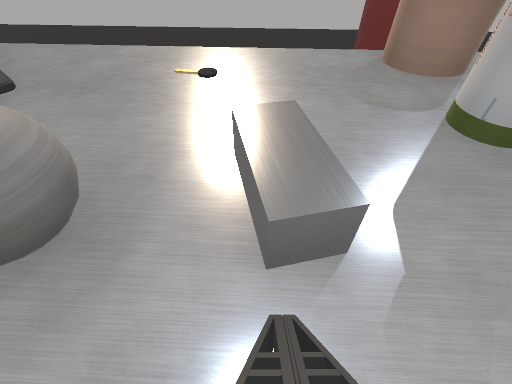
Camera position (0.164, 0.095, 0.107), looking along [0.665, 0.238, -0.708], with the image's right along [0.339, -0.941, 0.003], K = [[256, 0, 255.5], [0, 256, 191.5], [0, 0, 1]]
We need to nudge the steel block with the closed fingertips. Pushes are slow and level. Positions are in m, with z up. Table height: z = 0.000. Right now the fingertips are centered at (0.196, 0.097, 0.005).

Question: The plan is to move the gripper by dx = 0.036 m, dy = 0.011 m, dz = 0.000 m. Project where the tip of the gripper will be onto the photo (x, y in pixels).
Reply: (281, 242)

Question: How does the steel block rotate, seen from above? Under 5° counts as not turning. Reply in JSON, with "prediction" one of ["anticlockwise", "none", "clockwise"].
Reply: {"prediction": "none"}
